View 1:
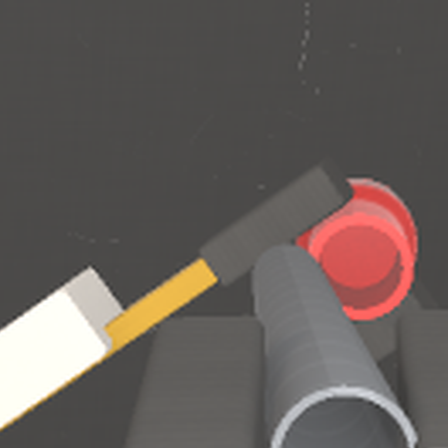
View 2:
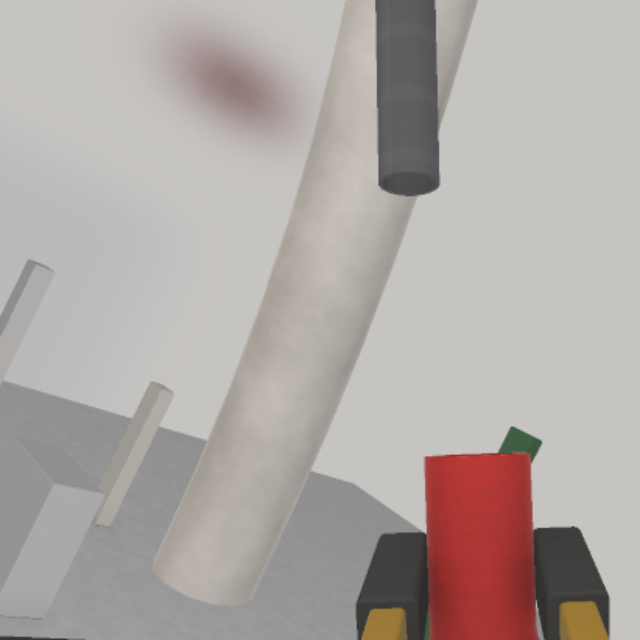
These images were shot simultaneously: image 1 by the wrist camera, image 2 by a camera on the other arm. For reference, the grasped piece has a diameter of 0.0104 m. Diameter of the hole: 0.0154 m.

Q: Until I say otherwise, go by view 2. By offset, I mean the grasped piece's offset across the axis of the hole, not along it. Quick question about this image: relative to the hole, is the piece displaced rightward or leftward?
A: It's displaced leftward.
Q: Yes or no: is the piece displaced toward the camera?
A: Yes
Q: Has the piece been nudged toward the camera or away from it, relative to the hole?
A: Toward it
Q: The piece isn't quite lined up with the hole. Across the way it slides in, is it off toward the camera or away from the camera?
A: toward
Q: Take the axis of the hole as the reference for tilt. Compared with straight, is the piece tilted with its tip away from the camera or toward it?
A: It's tilted with its tip toward the camera.
